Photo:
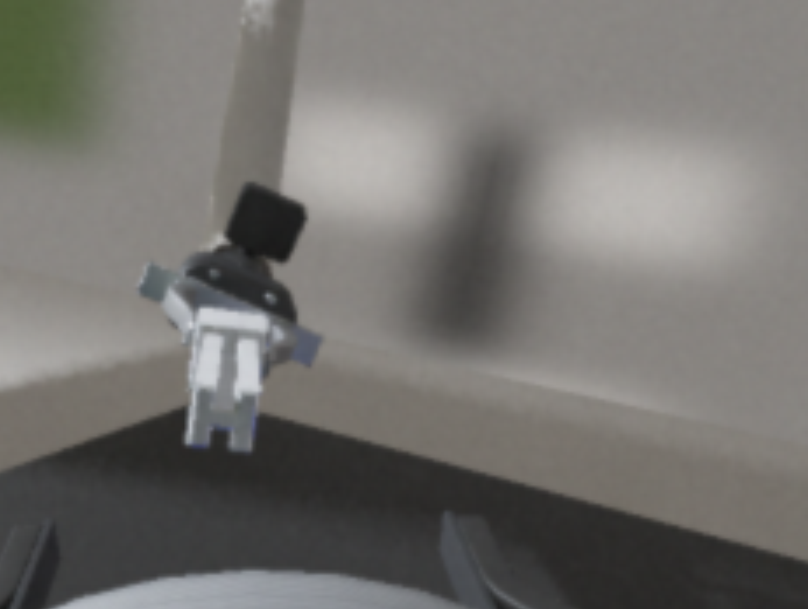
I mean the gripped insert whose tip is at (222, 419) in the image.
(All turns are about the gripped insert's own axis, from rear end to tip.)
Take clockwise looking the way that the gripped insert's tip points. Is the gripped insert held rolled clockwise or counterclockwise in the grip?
Clockwise
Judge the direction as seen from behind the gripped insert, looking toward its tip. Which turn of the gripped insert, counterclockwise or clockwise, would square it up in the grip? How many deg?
Counterclockwise, 15°
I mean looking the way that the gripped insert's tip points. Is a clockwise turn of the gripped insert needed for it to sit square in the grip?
No
